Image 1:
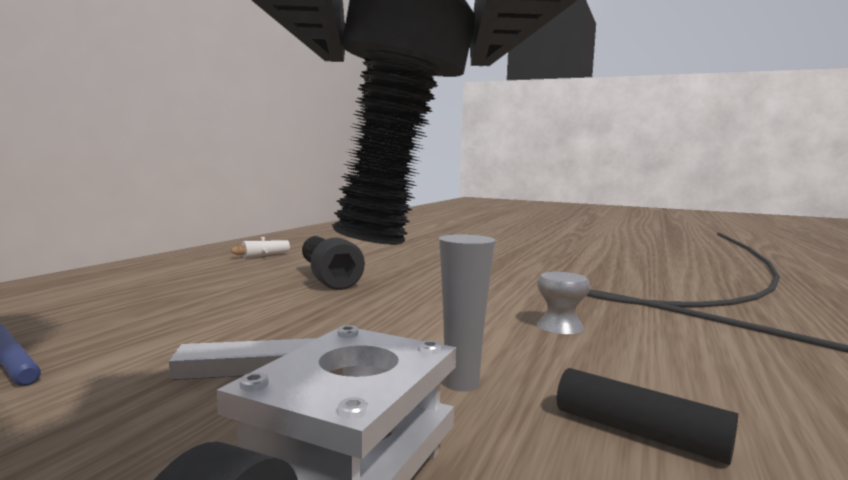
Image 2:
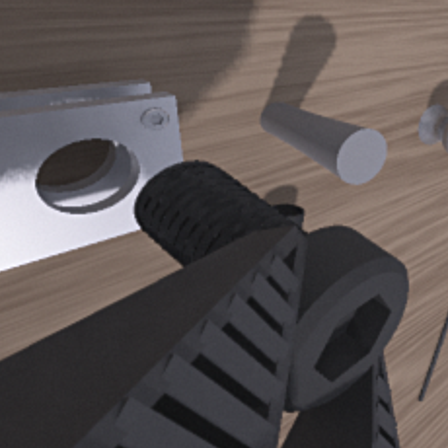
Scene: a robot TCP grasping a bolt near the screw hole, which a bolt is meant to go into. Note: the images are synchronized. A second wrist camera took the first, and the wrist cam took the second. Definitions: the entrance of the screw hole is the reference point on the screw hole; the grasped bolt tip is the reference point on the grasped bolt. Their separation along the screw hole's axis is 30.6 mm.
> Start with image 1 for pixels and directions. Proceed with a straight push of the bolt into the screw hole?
Not yet. Tilt the bolt's tail end 10 degrees to the left, pivoting on its tip. Shift the bolt 0.2 cm to the left and 0.9 cm toward the viewer. Then push it straight in.
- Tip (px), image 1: [368, 235]
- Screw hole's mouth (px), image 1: [359, 359]
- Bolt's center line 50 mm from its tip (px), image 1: [407, 40]
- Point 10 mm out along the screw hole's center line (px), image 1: [359, 322]
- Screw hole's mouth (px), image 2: [91, 176]
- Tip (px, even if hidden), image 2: [181, 196]
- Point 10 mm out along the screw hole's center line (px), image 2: [105, 188]
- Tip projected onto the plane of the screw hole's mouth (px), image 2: [131, 159]
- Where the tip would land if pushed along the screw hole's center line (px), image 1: [367, 347]
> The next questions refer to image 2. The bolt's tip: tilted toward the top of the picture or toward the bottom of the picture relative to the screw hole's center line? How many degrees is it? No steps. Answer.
Up, 10 degrees
